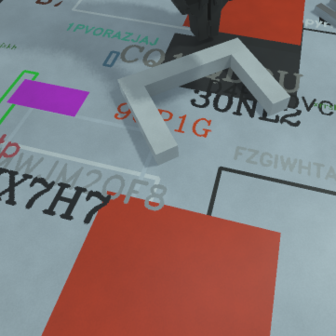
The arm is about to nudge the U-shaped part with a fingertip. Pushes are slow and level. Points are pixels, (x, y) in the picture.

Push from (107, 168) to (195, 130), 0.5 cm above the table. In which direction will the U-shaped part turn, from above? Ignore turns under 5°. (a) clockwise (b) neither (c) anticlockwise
c
